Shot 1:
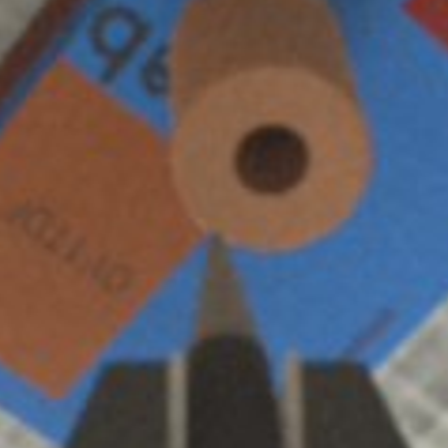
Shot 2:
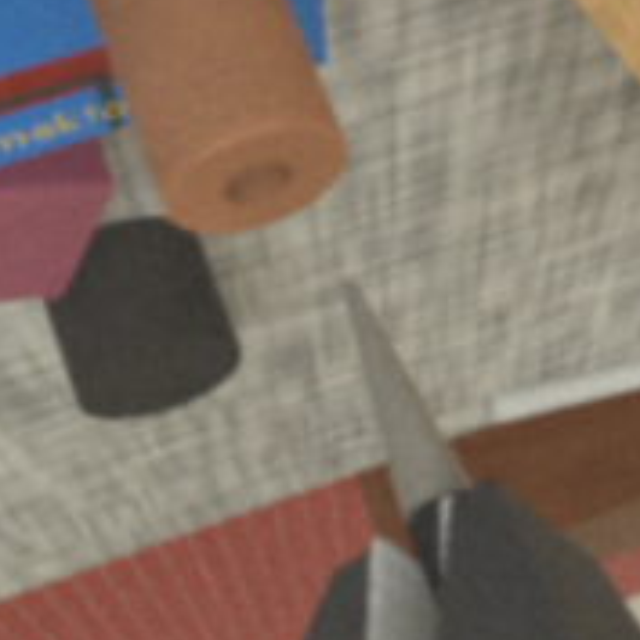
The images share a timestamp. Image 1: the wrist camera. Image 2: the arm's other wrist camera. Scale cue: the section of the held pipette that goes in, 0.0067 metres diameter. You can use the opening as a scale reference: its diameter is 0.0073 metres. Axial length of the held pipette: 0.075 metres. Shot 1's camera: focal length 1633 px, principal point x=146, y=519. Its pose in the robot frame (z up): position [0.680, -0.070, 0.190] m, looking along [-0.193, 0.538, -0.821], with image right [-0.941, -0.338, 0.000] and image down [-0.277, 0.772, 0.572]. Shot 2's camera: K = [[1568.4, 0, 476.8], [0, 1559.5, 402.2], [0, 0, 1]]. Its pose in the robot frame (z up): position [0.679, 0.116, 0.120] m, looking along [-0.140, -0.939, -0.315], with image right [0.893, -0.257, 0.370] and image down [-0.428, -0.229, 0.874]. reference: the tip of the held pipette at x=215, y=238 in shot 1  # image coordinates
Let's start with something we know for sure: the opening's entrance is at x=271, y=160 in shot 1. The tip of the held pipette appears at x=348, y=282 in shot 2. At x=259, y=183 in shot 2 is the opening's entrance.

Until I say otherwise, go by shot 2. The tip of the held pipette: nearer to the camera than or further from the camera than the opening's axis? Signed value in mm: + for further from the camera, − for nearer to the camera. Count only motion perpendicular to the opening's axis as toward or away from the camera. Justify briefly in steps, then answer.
Shot 2: leading end at x=348, y=282, opening at x=259, y=183
Shot 1: leading end at x=215, y=238, opening at x=271, y=160
Let g be the gap along the axis, d the offset away from shot 2's camera, and s the offset to the right in shot 2
s ≈ 4.4 mm
In shot 2 it looks 11.2 mm out along the axis: 0.88 g + 0.48 d - 0.01 s = 11.2
In shot 1 it looks 5.7 mm out along the axis: 0.39 g - 0.67 d - 0.63 s = 5.7
Solving: g = 14.9 mm, d = -4.0 mm
Final answer: -4.0
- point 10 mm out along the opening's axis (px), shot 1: x=278, y=204
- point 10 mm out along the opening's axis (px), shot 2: x=293, y=270
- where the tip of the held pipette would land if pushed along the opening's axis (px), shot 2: x=294, y=148
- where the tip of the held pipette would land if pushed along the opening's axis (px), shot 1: x=210, y=170
